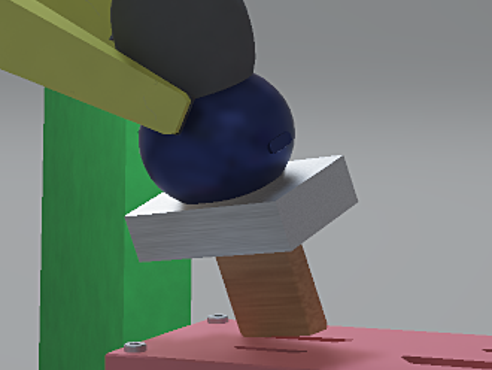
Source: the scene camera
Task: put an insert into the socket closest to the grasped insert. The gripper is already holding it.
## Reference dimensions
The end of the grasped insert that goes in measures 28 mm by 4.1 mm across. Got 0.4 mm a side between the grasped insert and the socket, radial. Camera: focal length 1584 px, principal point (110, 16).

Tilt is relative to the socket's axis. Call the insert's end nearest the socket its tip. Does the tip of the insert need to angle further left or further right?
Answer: Further left

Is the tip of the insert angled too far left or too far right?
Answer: Too far right

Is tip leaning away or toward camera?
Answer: away

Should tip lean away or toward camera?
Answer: toward

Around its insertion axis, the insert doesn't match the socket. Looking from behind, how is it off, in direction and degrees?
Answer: Clockwise by 11°

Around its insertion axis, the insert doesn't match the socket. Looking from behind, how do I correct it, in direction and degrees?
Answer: Counter-clockwise by 11°

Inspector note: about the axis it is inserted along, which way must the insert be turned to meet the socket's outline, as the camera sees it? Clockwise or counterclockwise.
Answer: counterclockwise

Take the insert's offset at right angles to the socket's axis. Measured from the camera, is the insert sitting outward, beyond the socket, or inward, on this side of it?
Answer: Inward

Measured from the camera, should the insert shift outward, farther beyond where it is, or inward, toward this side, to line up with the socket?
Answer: Outward

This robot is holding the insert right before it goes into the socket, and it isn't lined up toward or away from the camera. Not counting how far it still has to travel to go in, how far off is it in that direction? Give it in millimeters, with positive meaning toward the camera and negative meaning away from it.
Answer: +4 mm

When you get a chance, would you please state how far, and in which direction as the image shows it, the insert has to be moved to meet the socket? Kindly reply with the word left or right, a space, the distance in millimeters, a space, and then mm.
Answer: right 4 mm

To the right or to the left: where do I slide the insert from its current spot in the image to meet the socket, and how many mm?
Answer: To the right, 4 mm

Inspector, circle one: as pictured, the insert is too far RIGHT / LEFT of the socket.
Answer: Left
